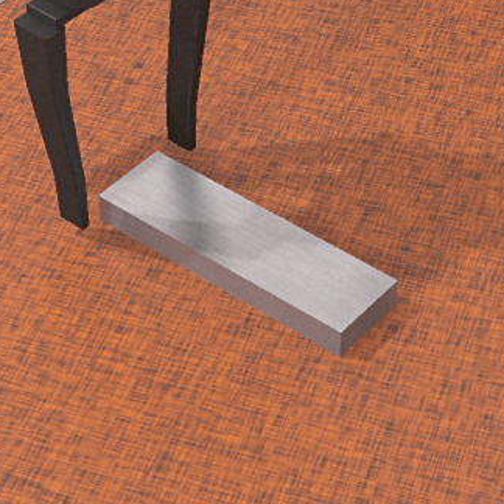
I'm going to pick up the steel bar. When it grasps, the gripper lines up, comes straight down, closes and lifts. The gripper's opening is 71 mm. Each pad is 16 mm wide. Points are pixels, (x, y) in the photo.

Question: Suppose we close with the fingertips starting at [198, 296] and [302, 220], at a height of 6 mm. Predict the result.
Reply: It's held firmly, and lifts cleanly.
